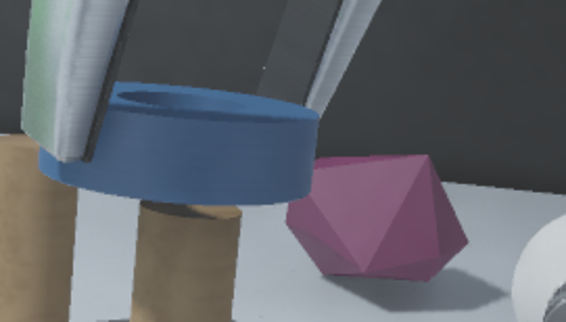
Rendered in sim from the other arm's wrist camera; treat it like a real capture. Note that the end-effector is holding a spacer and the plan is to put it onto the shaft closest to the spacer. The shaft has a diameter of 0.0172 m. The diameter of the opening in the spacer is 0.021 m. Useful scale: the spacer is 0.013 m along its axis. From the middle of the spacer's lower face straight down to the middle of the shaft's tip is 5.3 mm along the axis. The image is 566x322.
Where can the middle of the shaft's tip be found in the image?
[191, 207]
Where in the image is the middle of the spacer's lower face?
[175, 177]
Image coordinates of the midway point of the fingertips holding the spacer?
[175, 141]
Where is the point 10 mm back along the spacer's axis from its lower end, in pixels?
[181, 116]
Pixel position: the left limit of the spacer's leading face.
[39, 165]
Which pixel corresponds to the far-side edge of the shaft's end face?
[191, 197]
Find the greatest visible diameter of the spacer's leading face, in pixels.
273 px
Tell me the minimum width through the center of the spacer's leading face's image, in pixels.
47 px
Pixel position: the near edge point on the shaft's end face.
[190, 218]
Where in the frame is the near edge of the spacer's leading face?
[172, 203]
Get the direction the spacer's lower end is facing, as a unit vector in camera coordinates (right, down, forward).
[-0.10, 0.97, 0.24]
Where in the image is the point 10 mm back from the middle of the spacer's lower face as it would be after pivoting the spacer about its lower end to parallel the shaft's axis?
[181, 116]
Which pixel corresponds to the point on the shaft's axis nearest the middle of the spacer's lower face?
[194, 175]
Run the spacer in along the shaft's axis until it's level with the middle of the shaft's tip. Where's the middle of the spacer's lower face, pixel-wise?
[173, 209]
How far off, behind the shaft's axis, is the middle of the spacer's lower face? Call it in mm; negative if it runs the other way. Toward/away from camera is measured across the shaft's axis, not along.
-3.5
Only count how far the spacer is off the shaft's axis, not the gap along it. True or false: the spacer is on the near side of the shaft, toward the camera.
True
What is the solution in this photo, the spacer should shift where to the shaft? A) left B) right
B
